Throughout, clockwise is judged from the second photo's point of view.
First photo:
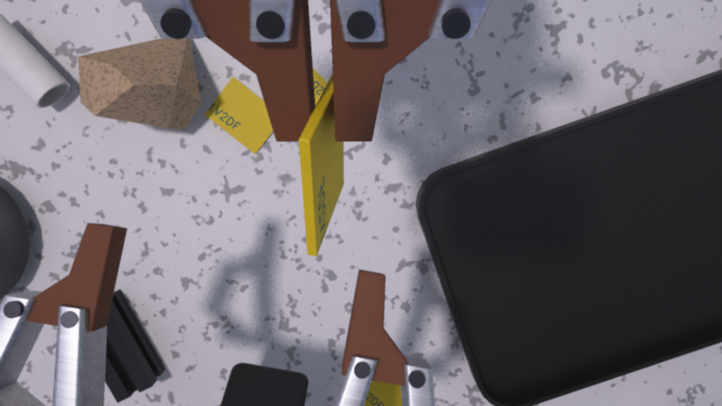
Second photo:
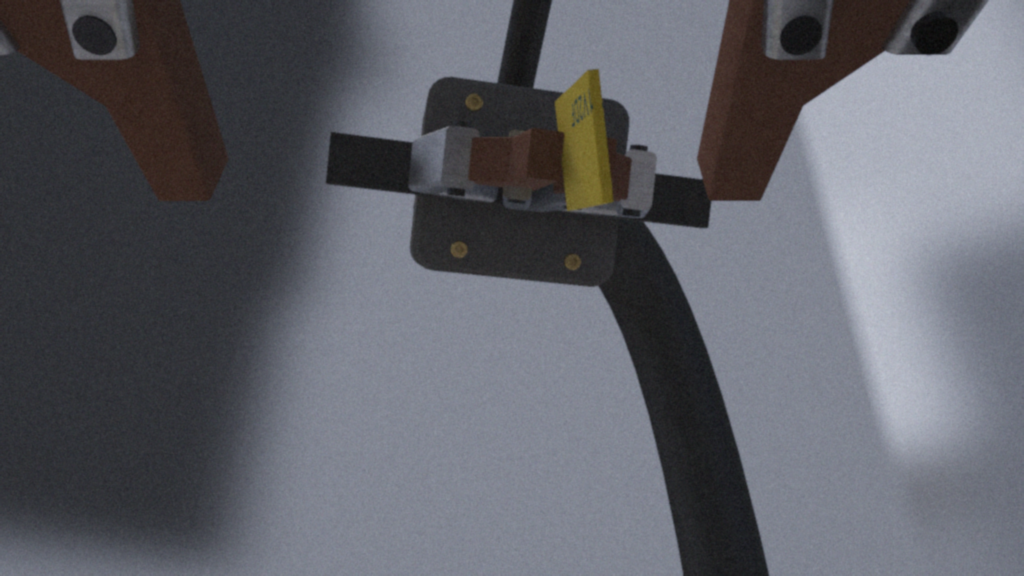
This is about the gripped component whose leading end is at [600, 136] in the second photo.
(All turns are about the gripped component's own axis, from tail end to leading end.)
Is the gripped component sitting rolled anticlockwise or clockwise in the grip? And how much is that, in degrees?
13° anticlockwise
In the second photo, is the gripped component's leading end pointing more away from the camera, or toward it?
Toward
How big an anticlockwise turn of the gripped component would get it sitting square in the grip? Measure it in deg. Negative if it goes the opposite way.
-13
